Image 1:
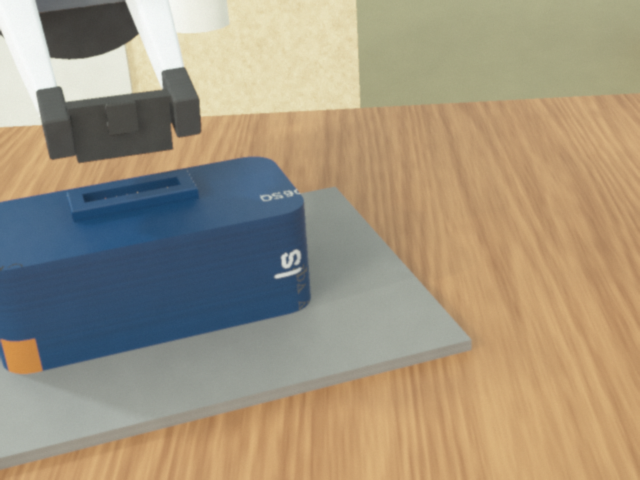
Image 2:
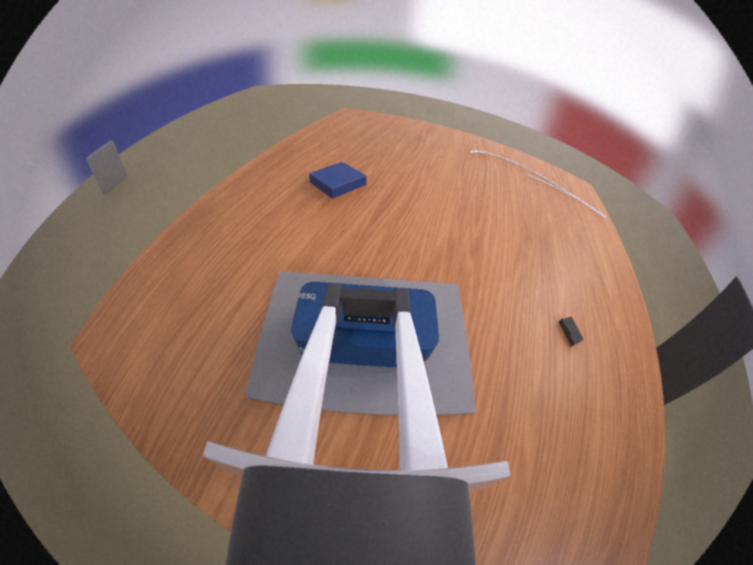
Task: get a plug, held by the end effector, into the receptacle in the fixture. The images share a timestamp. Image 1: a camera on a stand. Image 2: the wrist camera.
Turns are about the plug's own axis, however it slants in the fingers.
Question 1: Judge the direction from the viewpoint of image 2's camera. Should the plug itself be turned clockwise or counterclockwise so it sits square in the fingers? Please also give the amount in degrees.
0°
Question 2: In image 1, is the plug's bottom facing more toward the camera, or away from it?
away
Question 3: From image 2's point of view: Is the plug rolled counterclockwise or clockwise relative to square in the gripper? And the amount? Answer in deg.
0°
